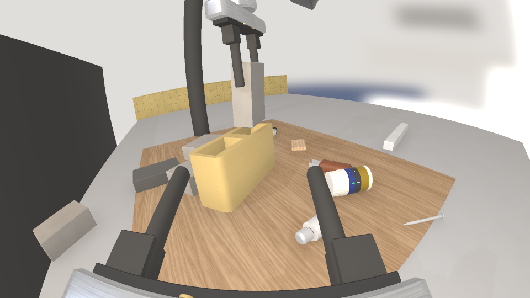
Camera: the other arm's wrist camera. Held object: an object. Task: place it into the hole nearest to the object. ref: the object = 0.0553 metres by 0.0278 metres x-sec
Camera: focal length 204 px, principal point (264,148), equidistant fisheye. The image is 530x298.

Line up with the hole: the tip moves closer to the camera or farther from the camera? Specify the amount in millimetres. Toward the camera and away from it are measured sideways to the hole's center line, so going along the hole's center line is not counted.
Hard to tell from this view: probably between 21.0 mm closer and 4.0 mm farther. A closer look or another angle would help.
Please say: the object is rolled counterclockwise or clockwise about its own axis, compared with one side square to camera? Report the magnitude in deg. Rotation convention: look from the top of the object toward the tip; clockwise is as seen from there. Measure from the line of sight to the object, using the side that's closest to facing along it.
Clockwise, 22°
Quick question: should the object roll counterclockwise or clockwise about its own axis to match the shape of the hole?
Clockwise
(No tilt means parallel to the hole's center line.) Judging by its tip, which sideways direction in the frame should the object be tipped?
Right
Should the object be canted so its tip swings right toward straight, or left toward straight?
Right
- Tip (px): (250,122)
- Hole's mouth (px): (249,128)
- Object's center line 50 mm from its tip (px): (249,89)
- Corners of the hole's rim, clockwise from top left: (230,133), (249,123), (267,123), (249,134)
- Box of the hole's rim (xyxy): [230, 123, 267, 134]
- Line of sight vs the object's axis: 75°
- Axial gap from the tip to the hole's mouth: 8.4 mm
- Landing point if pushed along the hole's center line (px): (251,128)
